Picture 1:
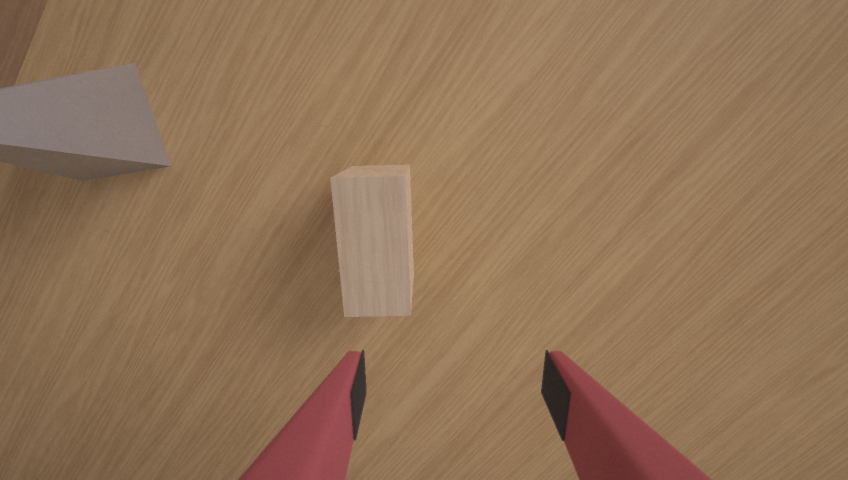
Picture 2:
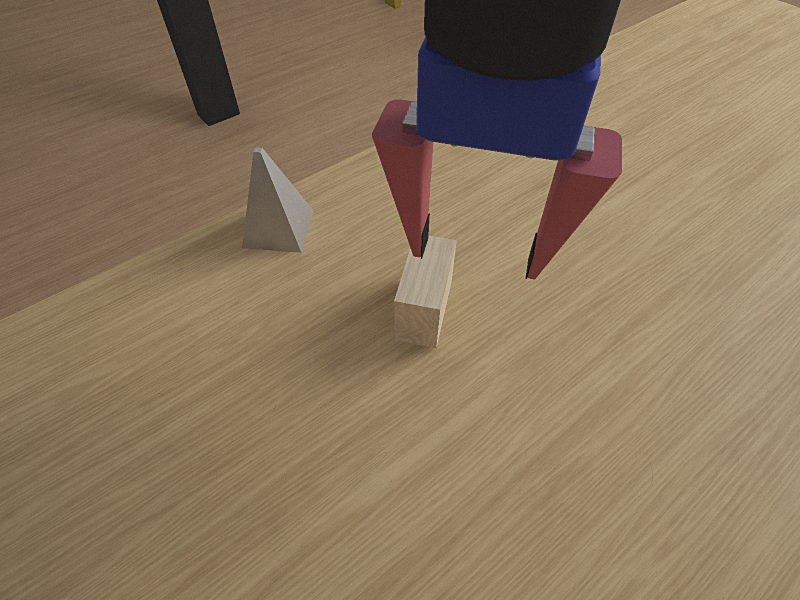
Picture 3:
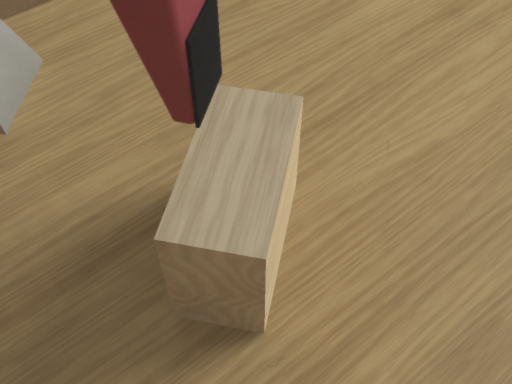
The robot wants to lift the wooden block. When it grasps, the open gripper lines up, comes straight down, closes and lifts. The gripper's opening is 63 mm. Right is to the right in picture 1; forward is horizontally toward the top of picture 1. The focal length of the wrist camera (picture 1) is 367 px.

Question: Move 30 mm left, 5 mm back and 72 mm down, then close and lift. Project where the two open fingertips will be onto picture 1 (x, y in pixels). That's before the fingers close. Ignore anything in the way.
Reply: (331, 295) and (446, 295)

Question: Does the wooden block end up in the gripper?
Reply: Yes

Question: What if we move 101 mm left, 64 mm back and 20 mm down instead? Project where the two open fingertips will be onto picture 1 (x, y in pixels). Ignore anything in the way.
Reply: (160, 461) and (296, 461)

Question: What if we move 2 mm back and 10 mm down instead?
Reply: (369, 359) and (534, 359)
